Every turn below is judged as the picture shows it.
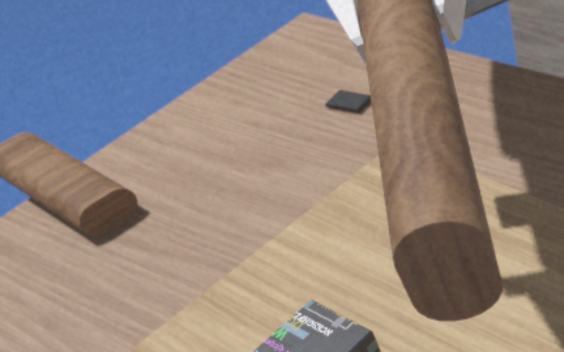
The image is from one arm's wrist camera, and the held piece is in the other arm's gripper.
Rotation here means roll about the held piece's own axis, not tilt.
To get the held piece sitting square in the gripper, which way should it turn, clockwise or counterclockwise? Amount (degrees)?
Counterclockwise, 8.8°
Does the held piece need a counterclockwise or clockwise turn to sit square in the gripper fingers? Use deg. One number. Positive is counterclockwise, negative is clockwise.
8.8
